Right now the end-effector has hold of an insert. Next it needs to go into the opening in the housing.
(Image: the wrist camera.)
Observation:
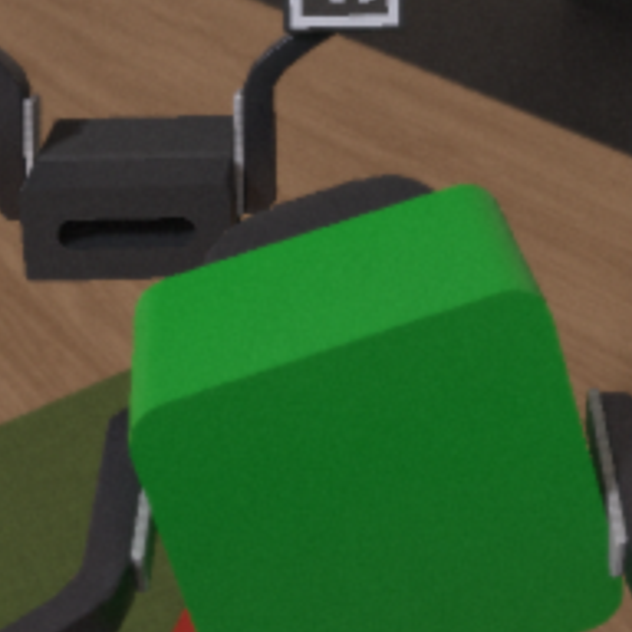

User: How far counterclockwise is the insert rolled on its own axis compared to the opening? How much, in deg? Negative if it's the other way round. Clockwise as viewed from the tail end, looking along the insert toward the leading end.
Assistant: 14.0
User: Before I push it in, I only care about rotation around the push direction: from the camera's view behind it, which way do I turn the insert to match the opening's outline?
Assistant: Clockwise
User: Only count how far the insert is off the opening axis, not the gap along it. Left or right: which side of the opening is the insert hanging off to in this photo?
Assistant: right
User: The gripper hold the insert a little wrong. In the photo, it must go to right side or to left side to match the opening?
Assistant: Left side
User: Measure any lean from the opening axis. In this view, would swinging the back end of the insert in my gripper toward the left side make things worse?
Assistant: No
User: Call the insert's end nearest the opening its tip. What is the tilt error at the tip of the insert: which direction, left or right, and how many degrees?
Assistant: Left, 7.2°
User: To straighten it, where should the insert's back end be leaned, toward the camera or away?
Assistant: It should be leaned away from the camera.
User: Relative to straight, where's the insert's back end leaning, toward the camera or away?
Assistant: It's leaning toward the camera.
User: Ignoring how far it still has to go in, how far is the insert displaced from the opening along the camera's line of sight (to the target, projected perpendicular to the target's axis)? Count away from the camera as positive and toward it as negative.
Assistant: -11.4 mm
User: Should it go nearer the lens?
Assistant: No
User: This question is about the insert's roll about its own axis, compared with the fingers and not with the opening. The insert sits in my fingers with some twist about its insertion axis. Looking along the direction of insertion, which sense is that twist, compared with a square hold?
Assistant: Counterclockwise
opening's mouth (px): (126, 233)
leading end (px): (317, 201)
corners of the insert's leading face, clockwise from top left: (267, 207), (361, 177), (367, 196), (273, 226)
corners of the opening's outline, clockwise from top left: (56, 220), (194, 217), (195, 246), (58, 250)
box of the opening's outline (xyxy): [56, 217, 195, 250]
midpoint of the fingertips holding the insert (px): (377, 411)
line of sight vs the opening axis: 30.7°
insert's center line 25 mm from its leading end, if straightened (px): (310, 307)
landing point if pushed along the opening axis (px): (318, 189)
